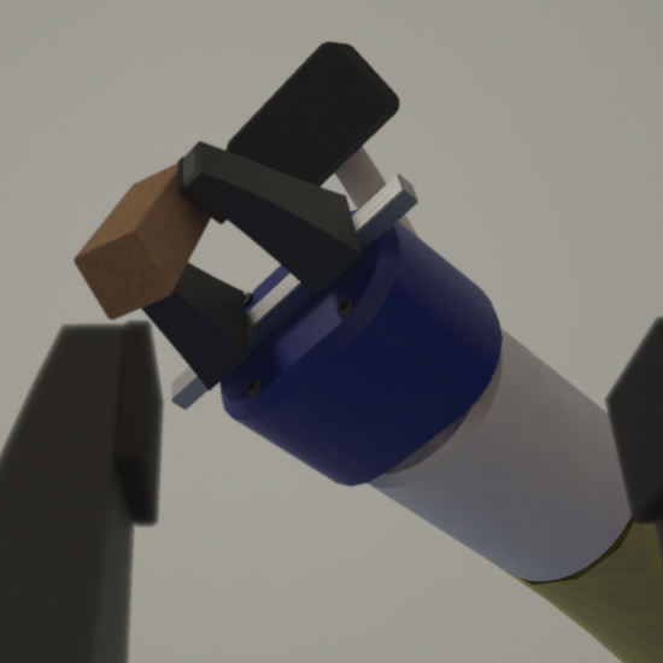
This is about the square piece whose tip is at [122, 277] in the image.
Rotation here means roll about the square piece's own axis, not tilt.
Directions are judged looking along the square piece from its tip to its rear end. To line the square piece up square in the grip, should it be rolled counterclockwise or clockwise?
Counterclockwise
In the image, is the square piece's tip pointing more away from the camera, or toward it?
Toward
